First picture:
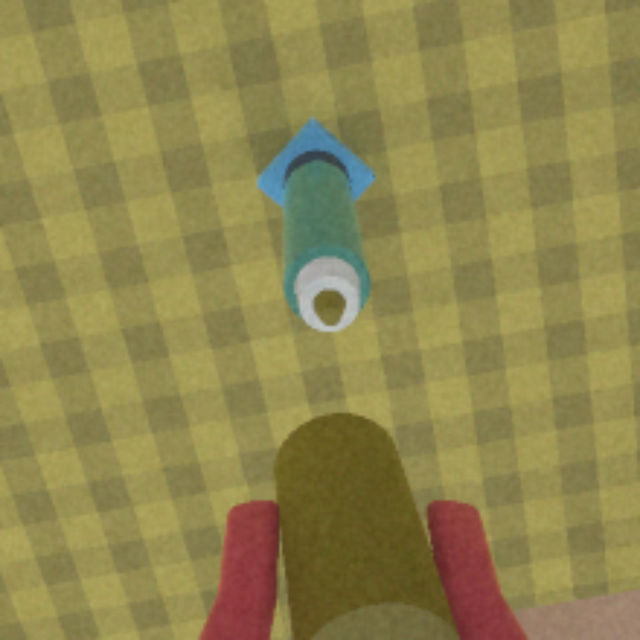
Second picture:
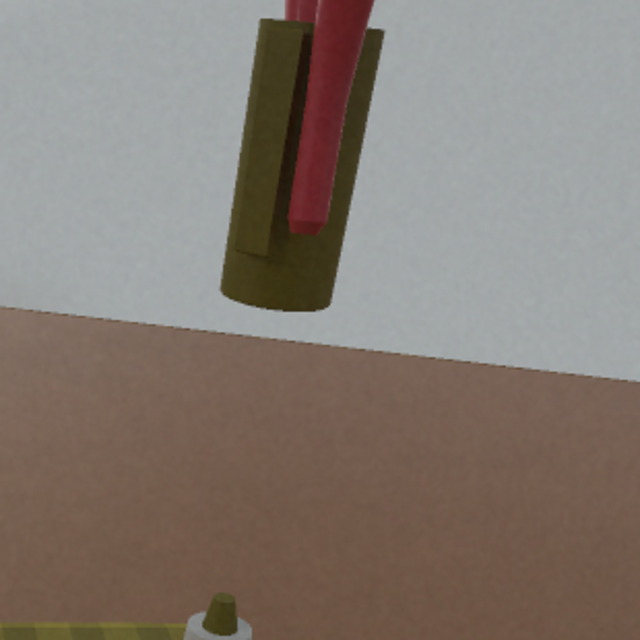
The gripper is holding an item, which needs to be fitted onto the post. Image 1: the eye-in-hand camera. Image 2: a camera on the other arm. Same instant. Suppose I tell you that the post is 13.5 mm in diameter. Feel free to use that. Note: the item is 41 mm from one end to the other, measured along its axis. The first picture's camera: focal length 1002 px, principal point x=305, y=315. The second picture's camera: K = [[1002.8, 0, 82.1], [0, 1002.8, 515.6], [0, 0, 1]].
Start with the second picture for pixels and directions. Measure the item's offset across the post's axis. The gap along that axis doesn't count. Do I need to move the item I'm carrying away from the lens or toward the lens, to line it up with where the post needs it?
I need to move it toward the lens.

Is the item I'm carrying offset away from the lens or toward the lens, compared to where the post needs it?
It's offset away from the lens.

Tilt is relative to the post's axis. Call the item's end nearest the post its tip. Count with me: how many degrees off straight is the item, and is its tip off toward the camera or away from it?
3.9 degrees, away from the camera.
